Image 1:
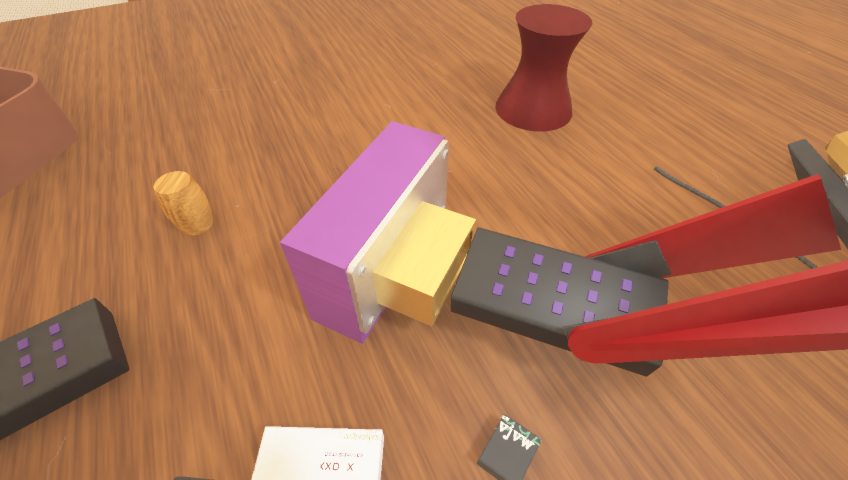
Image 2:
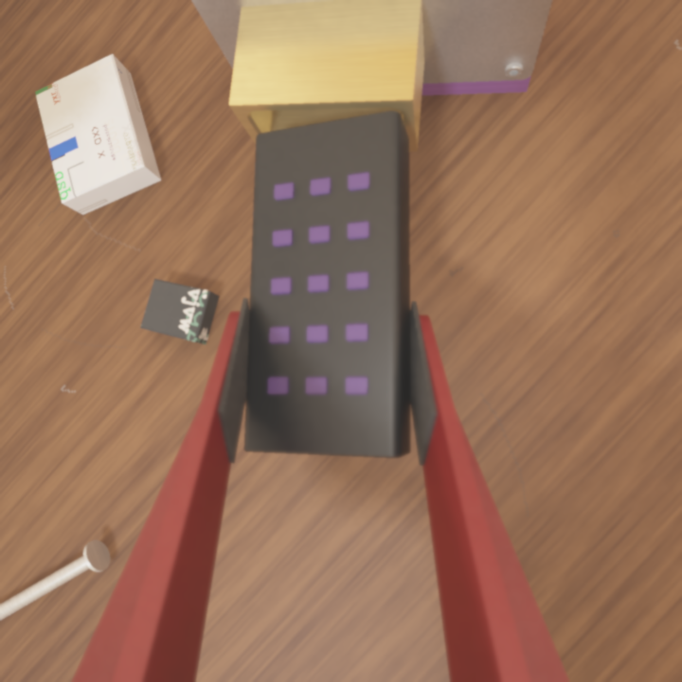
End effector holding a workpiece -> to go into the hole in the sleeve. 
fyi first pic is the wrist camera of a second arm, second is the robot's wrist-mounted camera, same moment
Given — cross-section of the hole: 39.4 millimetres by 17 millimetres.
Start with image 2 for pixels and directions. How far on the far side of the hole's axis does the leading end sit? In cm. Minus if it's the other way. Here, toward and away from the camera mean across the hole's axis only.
-0.3
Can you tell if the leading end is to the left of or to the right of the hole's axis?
right
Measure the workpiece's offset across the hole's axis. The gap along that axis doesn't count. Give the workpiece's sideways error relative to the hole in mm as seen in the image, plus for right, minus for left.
+1 mm
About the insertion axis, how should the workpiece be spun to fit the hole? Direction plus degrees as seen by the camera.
CW 6.7°
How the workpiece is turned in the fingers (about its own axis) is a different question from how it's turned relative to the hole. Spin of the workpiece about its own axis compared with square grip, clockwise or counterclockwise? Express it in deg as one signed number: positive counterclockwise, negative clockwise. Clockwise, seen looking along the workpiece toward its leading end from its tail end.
19.2
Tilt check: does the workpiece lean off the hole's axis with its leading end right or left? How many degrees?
left, 4.4°
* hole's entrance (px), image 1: (454, 271)
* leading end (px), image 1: (464, 268)
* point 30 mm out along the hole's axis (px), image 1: (519, 296)
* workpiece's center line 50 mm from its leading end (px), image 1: (579, 303)
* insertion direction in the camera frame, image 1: [-0.90, -0.33, 0.28]
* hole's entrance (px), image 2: (328, 129)
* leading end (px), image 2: (332, 138)
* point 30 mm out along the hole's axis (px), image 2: (317, 237)
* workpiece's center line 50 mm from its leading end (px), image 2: (329, 326)
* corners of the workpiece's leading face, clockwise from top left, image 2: (252, 133), (399, 108), (410, 142), (278, 162)
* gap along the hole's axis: 0.4 cm
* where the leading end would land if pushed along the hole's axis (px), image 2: (334, 125)
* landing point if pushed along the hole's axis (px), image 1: (456, 265)
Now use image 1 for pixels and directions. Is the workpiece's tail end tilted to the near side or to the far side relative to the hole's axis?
far side
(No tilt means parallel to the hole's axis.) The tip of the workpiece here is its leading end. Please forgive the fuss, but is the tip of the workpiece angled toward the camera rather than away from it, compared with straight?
Yes
